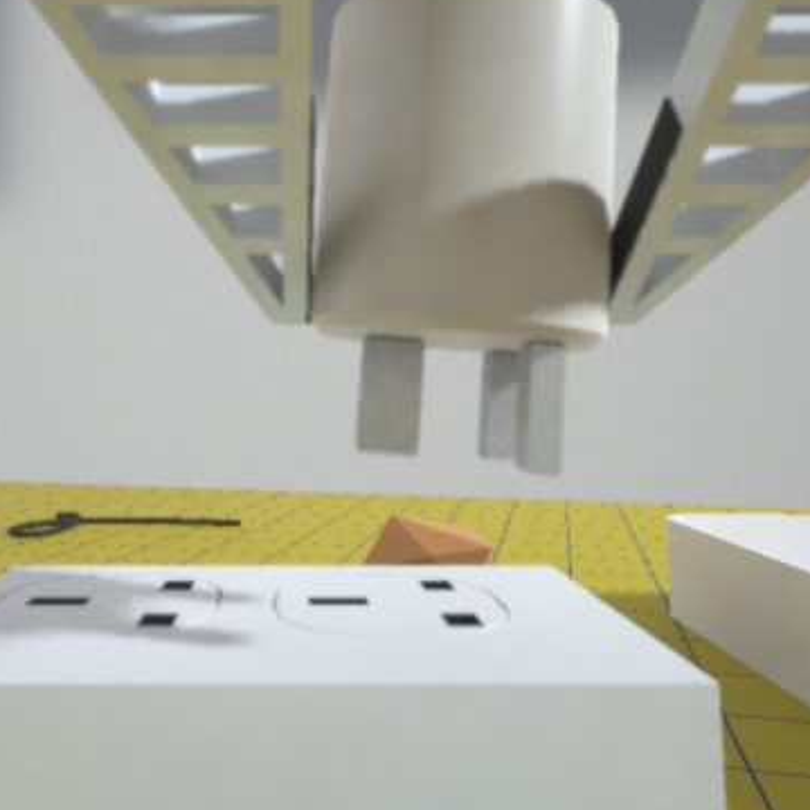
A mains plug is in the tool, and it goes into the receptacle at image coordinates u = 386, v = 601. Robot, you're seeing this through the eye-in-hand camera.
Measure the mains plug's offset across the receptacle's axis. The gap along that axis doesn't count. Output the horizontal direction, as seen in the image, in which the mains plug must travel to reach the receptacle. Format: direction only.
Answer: left

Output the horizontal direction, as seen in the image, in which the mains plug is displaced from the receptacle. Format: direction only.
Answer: right

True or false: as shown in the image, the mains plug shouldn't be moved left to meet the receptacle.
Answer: False

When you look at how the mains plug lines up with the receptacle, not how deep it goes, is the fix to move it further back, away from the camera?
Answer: Yes

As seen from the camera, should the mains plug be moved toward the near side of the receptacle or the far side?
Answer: far

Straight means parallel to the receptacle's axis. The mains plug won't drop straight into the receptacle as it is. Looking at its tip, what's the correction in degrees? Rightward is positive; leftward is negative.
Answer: +5°

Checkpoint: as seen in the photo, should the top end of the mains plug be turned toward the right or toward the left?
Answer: left

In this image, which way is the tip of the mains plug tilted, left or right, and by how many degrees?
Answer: Left, 5 degrees
